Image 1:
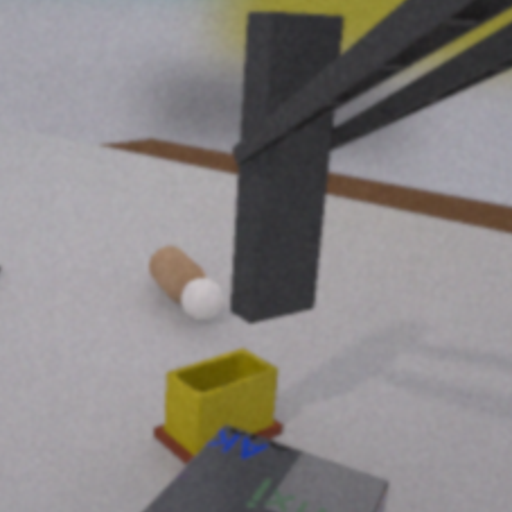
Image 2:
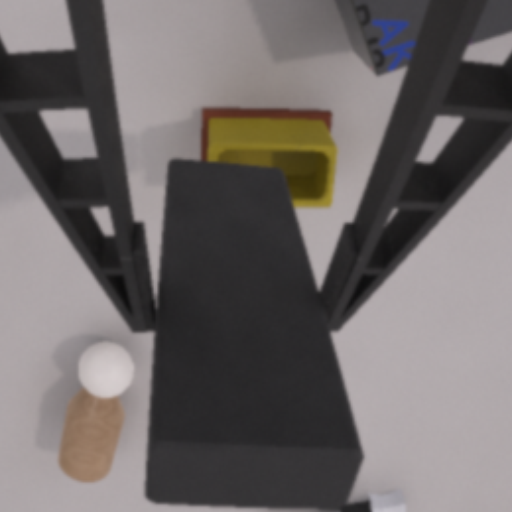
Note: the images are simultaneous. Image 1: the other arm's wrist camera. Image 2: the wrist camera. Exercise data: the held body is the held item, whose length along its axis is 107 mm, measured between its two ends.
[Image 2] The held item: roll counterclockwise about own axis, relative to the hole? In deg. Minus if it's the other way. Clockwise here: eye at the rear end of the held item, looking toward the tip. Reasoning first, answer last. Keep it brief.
Across its tip, its midline runs from [169, 180] to [278, 190]
Matched to the hole, that would run from [169, 185] to [278, 185]
So it's rolled about 6° clockwise
Answer: -6
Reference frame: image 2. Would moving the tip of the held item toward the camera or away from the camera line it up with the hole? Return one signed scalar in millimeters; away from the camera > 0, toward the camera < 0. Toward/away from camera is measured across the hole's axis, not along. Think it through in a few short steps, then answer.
Image 2: tip at [224, 185], hole at [272, 176]
Image 1: tip at [272, 310], hole at [223, 370]
Let g be the gap along the axis, d the offset away from image 2's camera, and s the offset to the right in image 2
s ≈ -14.8 mm
In image 2 it looks -0.9 mm out along the axis: 0.4 g + 0.91 d + 0.08 s = -0.9
In image 1 it looks 23.9 mm out along the axis: 0.88 g + 0.29 d - 0.37 s = 23.9
Solving: g = 24.4 mm, d = -10.4 mm
Answer: 10.4
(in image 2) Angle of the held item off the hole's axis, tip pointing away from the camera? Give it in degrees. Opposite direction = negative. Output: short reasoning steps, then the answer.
If it were straight, the held item would be seen about 24° from end-on
It's seen about 24° from end-on
Its rear end leans 24 - 24 = 0°
Answer: 0
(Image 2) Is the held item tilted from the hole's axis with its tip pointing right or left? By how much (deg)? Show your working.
Tip at [224, 185]
50 mm back along its center line: [233, 278]
If it were straight, that would be at [231, 278]
The difference has a component of 1.8 px right
At about 4.6 px/mm, that's 1.8 / 4.6 = 0.4 mm
Its rear end leans asin(0.4 / 50) = 0° that way
Answer: 0 degrees
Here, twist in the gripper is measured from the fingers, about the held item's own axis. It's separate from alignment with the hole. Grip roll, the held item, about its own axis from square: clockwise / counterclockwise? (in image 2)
Clockwise
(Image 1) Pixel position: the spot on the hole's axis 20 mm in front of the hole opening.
[226, 323]
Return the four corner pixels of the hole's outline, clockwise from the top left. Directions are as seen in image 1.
[173, 372], [242, 350], [271, 367], [200, 392]
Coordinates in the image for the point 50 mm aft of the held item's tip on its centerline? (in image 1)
[282, 182]
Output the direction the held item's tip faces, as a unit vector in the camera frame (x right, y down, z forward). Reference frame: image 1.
[-0.04, 0.95, 0.32]
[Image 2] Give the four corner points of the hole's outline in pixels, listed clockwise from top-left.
[217, 150], [329, 152], [325, 201], [216, 200]
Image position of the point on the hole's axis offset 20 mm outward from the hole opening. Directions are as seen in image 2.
[279, 202]
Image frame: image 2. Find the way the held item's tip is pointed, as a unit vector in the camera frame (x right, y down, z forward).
[-0.05, -0.58, 0.81]
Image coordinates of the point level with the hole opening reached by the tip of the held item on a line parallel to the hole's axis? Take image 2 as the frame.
[221, 153]
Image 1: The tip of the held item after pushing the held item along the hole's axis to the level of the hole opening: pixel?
[267, 367]
